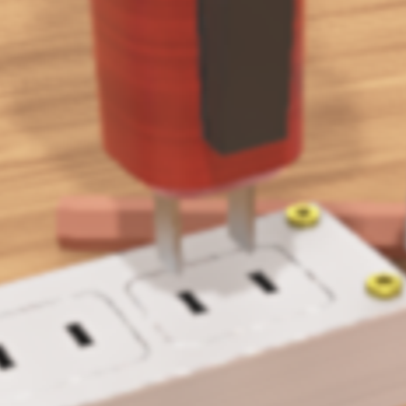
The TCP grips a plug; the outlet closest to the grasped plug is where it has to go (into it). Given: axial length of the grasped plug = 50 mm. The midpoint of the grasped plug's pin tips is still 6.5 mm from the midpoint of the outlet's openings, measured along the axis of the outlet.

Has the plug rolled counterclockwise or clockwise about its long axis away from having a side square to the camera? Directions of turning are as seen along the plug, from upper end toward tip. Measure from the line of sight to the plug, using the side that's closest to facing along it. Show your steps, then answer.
Across its tip, its midline runs from (166, 268) to (245, 244)
Square to the camera, that would run from (161, 258) to (251, 254)
So it's rolled about 27° counterclockwise
Answer: Counterclockwise
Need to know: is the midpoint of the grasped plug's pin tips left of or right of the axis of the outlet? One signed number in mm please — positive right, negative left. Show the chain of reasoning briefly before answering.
Tip at (206, 256), outlet at (228, 292)
Gap along the axis ≈ 6.5 mm
Pushed straight in, it lands at (207, 291)
Its miss has a component of 20.2 px left
Scale that way ≈ 6.25 px/mm
Offset = 20.2 / 6.25 = 3.2 mm
Answer: -3.2
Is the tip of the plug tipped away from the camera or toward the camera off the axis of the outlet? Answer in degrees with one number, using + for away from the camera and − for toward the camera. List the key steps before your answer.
If it were straight, the plug would be seen about 60° from end-on
It's seen about 60° from end-on
Its upper end leans 60 - 60 = 0°
Answer: 0
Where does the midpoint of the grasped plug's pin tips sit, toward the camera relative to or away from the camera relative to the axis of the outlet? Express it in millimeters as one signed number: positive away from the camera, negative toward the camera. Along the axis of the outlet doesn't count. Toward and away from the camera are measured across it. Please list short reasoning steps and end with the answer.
Tip at (206, 256), outlet at (228, 292)
Gap along the axis ≈ 6.5 mm
Pushed straight in, it lands at (207, 291)
Its miss has a component of 1.6 px away from the camera
Scale that way ≈ 3.25 px/mm
Offset = 1.6 / 3.25 = 0.5 mm
Answer: 0.5
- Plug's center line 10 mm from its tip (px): (204, 198)
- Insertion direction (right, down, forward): [0.04, 0.79, 0.61]
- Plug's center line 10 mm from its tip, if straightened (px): (204, 198)
